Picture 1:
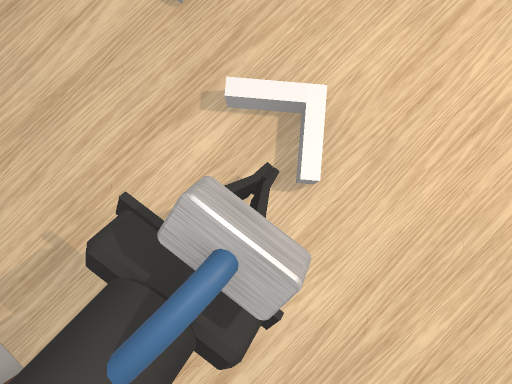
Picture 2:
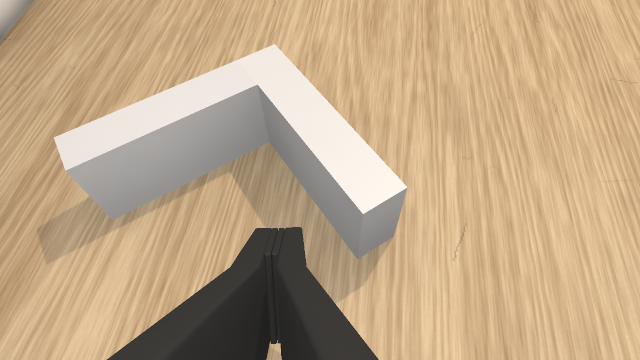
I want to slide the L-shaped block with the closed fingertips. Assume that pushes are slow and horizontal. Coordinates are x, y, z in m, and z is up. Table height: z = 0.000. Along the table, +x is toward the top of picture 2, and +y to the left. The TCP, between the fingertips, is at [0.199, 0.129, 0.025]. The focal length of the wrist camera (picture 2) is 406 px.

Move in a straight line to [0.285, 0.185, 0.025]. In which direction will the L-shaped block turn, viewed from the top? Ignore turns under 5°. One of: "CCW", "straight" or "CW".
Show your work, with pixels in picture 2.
The push goes from [280, 268] to [145, 56].
In picture 2, it goes mostly up.
The center of mass is at [249, 143]. Projected to the push's height, it's at [244, 125].
The push's line passes left of the center of mass.
Pushing up, left of the center of mass, turns it clockwise.
Answer: CW
